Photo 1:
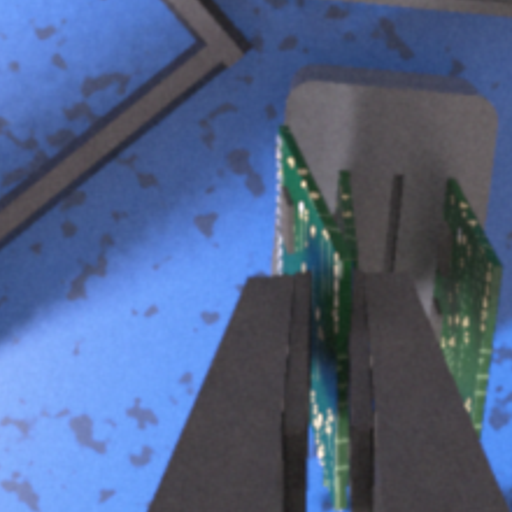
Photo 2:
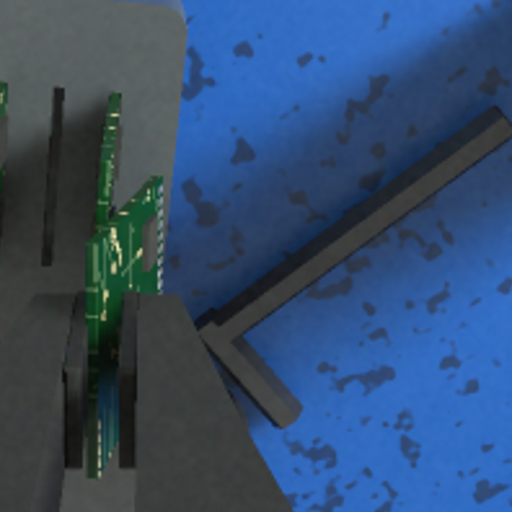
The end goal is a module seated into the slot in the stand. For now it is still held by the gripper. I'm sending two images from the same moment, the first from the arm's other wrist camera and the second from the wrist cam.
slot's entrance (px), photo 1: (389, 262)
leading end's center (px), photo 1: (282, 218)
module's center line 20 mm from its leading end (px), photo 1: (303, 276)
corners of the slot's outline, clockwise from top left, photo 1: (393, 173), (404, 174), (385, 347), (374, 347)
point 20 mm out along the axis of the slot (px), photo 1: (398, 309)
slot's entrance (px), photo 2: (52, 179)
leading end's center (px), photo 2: (157, 268)
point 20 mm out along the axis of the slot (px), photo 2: (42, 216)
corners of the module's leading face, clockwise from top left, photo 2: (154, 174), (163, 174), (161, 359), (151, 358)
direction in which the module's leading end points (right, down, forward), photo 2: [0.19, -0.24, 0.95]
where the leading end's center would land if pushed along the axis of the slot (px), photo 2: (157, 246)
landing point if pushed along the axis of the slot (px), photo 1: (285, 198)
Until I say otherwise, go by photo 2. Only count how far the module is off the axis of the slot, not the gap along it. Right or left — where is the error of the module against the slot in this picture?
Right
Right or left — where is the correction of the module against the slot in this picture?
Left
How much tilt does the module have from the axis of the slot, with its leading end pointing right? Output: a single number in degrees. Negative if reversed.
11
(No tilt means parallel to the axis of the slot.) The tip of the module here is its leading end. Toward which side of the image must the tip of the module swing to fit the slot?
Left
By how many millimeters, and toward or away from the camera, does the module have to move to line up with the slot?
9.8 mm toward the camera.
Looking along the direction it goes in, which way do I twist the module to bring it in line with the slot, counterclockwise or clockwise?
Twist it 5° clockwise.
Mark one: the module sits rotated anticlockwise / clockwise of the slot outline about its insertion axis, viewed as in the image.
anticlockwise
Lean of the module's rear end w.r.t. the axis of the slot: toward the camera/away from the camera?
toward
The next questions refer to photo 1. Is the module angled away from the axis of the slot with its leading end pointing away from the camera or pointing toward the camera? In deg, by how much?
6° toward
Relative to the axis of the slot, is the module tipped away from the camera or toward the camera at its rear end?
away
